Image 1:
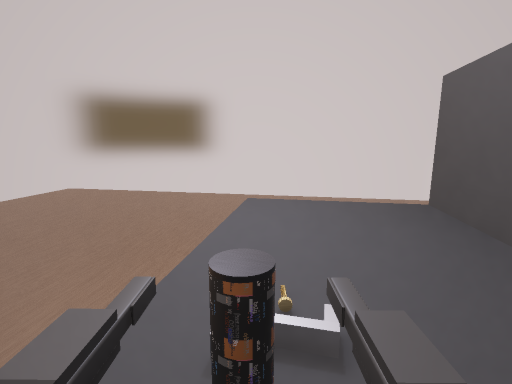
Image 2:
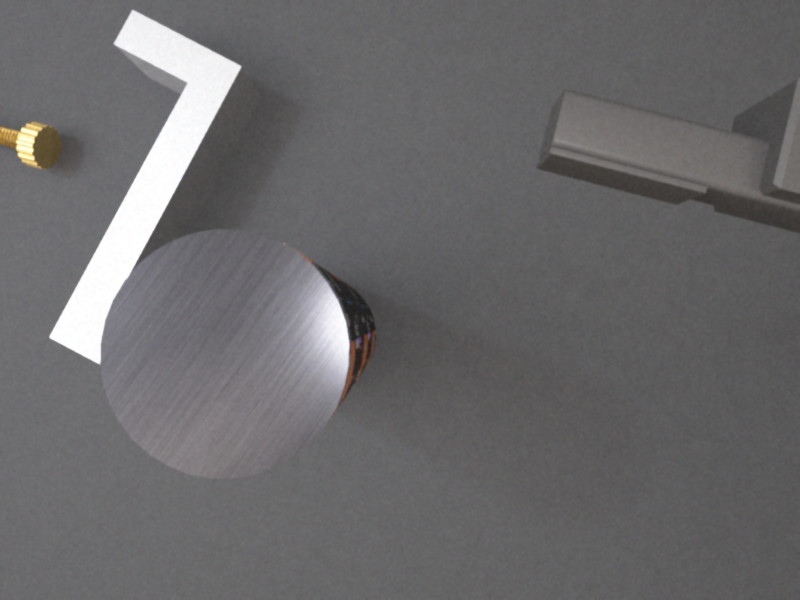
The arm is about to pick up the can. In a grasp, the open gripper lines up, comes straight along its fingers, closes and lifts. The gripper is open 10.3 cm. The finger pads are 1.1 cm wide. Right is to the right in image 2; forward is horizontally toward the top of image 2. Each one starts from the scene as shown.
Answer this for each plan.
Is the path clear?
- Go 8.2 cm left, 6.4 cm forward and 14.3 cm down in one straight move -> No.
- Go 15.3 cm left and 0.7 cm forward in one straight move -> No.
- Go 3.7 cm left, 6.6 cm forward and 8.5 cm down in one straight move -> No.
